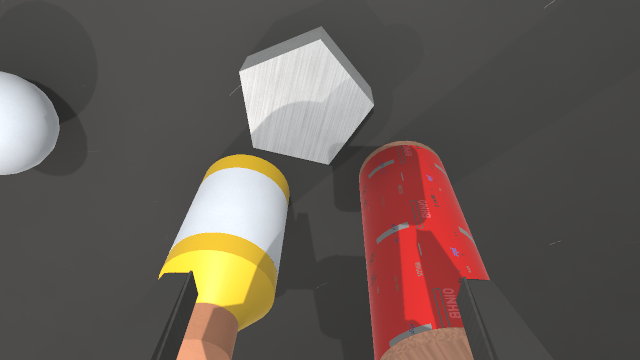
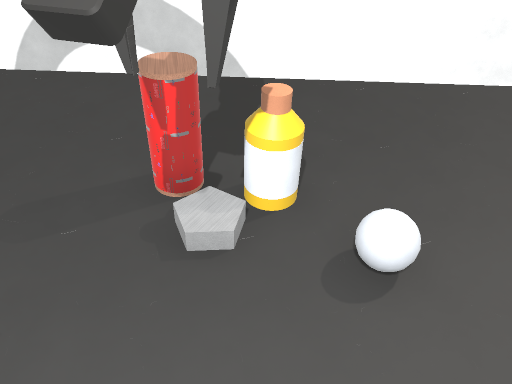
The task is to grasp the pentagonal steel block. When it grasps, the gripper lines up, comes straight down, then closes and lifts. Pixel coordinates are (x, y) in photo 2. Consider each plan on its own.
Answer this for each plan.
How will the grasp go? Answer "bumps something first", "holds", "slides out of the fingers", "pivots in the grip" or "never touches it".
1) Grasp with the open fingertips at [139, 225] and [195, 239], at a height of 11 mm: bumps something first
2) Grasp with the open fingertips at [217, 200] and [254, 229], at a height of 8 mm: bumps something first
